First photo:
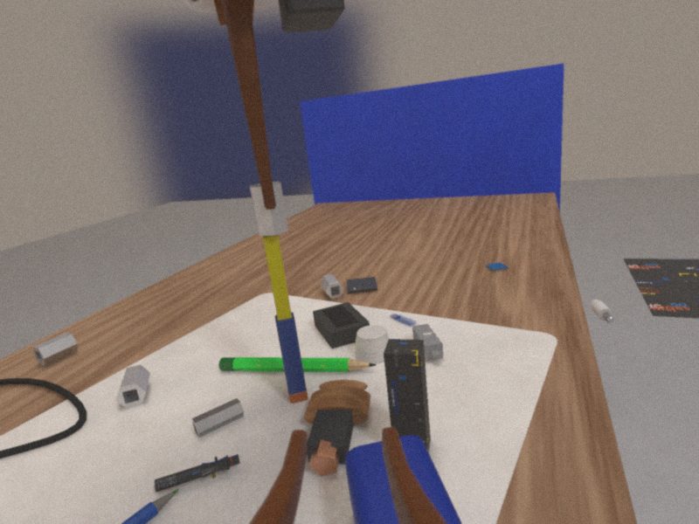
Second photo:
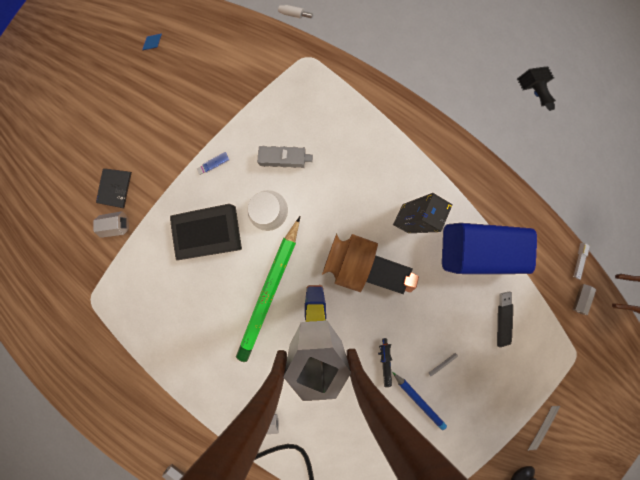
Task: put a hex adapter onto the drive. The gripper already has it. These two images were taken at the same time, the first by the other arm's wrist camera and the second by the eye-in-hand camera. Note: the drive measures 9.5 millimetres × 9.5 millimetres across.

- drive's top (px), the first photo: (270, 234)
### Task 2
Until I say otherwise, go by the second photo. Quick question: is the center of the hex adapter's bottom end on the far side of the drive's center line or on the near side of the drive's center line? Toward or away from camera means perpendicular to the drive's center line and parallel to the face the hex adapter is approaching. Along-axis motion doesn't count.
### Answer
near side
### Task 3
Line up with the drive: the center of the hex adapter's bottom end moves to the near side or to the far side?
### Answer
far side
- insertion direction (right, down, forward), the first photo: [0.11, 0.95, 0.30]
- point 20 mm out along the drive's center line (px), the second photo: (316, 366)
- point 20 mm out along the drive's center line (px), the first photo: (264, 203)
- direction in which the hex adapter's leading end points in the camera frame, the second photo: [-0.03, -0.01, 1.00]
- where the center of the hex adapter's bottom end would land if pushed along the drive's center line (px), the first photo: (273, 234)
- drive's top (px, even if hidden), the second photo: (316, 346)
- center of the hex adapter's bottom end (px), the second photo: (315, 342)
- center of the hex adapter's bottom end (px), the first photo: (273, 231)
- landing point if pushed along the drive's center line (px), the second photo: (315, 341)
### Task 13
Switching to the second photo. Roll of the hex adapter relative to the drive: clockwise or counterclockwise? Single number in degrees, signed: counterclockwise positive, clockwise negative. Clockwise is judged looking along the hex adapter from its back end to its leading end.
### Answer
-27
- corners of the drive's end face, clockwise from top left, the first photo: (262, 234), (277, 231), (278, 235), (262, 237)
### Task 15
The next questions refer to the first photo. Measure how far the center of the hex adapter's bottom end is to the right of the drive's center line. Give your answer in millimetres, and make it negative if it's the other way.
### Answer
2
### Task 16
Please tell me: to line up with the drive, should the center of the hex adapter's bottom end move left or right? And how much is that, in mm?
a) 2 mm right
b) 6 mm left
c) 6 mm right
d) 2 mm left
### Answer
d
